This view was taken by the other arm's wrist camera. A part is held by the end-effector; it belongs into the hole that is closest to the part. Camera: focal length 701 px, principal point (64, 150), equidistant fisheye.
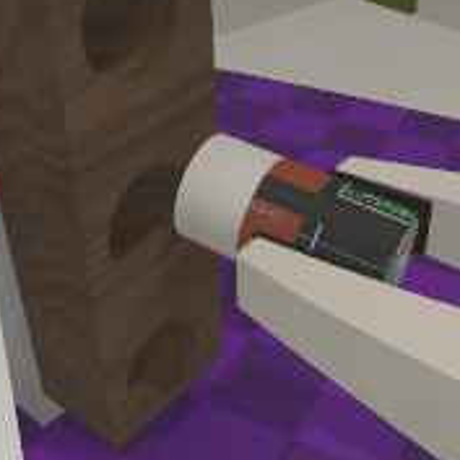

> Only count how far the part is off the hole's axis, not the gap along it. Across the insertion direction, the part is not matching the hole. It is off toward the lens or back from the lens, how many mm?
Back from the lens, 11.0 mm.
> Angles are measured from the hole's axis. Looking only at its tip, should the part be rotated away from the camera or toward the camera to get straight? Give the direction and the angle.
Away from the camera, 9.4°
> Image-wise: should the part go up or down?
Down
